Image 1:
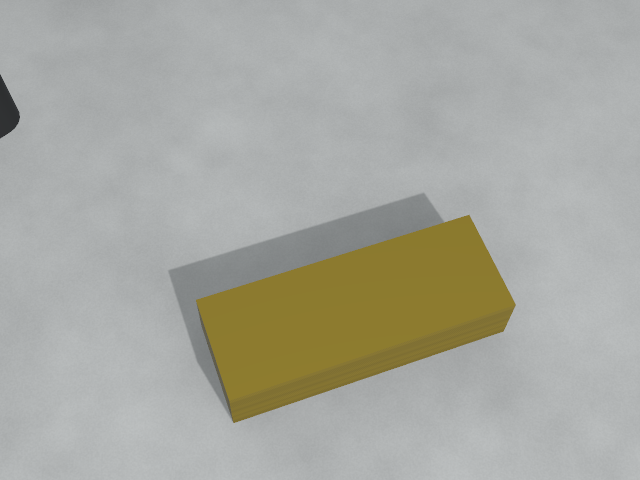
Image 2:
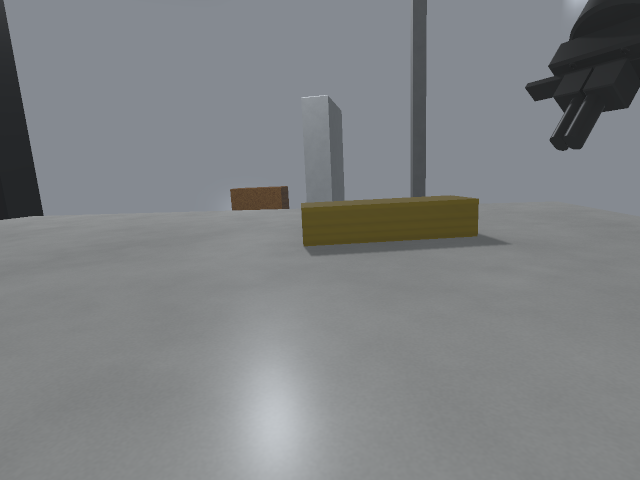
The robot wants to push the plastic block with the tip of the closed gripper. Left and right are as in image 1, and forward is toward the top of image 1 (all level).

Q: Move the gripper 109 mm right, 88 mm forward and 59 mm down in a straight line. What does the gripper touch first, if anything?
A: The plastic block
